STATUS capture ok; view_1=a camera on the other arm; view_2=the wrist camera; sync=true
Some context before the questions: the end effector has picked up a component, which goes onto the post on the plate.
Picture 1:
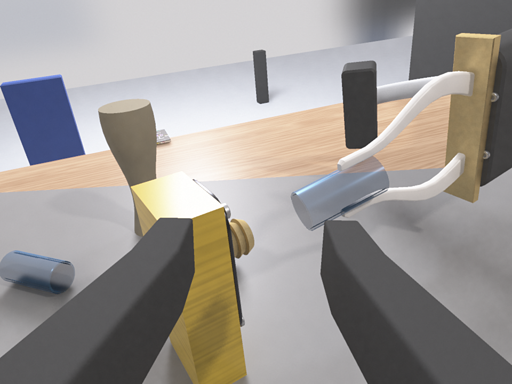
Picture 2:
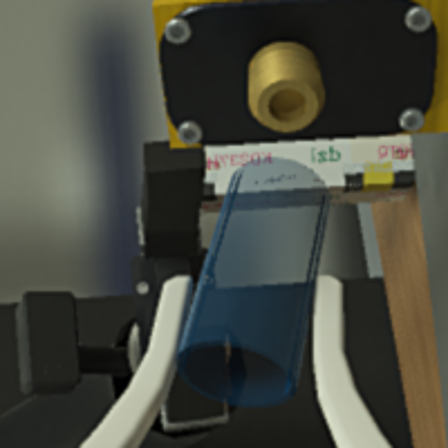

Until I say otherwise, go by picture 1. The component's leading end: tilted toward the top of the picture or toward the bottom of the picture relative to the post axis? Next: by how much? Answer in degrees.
5 deg down
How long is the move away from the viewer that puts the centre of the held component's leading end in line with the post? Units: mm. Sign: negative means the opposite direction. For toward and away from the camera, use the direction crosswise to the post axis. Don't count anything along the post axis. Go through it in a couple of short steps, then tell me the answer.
Picture 1: leading end at (301, 211), post at (246, 234)
Picture 2: leading end at (279, 194), post at (287, 105)
Let g be the gap along the axis, d the offset away from picture 1's camera, and s the offset downward in picture 1
s ≈ 0.2 mm
In picture 1 it looks 27.7 mm out along the axis: 0.93 g - 0.38 d = 27.7
In picture 2 it looks -3.4 mm across the axis (right is positive): 0.64 d + 0.76 s = -3.4
Solving: g = 27.5 mm, d = -5.6 mm
=> 5.6
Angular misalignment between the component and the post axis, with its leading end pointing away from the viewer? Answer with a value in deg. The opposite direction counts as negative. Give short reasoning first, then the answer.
Leading end at (301, 211)
30 mm back along its center line: (355, 184)
If it were straight, that would be at (349, 192)
The difference has a component of 10.1 px toward the viewer
At about 1.3 px/mm, that's 10.1 / 1.3 = 7.8 mm
Its back end leans asin(7.8 / 30) = 15° that way, so its leading end points away from the viewer
=> 15
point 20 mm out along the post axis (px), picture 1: (283, 219)
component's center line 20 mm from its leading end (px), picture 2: (260, 272)
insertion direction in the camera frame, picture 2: [-0.11, -0.67, 0.73]
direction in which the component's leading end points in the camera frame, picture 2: [0.12, -0.78, 0.62]
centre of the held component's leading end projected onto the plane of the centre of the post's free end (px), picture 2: (274, 124)
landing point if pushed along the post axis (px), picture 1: (251, 232)
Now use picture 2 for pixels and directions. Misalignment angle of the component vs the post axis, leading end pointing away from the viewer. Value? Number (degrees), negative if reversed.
-9
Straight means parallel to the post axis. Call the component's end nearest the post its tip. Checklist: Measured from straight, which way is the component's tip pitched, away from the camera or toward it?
The tip is pitched 9° toward the camera.
